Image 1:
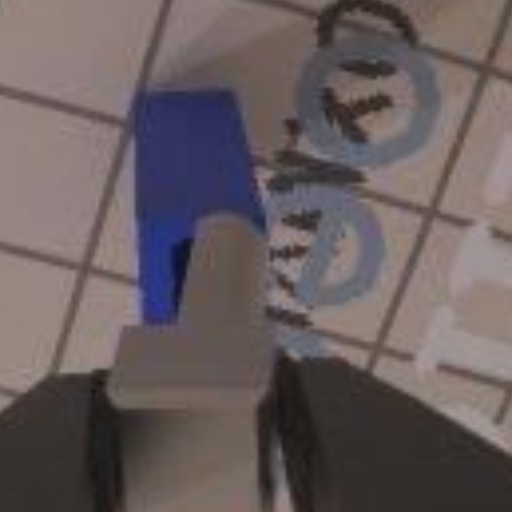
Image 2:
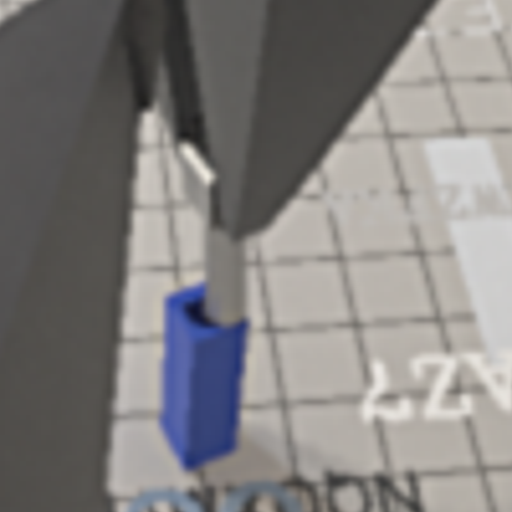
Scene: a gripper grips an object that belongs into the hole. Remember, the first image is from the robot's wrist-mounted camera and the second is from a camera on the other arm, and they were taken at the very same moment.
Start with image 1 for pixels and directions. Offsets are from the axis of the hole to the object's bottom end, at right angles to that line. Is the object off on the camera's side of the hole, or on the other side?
the camera's side
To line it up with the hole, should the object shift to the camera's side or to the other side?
the other side
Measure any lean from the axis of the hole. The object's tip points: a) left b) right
b
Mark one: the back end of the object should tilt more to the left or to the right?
right
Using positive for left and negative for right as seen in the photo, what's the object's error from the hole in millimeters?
-2.4 mm
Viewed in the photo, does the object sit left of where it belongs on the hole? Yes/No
No
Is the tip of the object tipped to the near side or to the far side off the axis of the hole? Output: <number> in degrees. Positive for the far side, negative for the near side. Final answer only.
0.0
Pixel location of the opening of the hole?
[203, 281]
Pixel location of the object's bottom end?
[225, 253]
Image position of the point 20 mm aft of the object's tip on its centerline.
[210, 345]
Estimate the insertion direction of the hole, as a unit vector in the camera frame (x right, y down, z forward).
[0.02, -0.48, 0.88]
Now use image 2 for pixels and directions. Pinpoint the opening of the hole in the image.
[207, 307]
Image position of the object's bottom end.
[226, 309]
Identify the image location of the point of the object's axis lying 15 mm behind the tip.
[225, 253]
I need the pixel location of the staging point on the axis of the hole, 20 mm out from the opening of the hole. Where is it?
[212, 241]
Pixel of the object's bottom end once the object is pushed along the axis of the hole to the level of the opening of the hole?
[226, 310]
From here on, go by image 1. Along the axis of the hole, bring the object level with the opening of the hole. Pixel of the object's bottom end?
[224, 251]
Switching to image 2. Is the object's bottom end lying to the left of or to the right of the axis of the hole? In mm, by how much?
right, 3.8 mm
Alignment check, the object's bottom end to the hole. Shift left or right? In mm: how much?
left, 3.8 mm
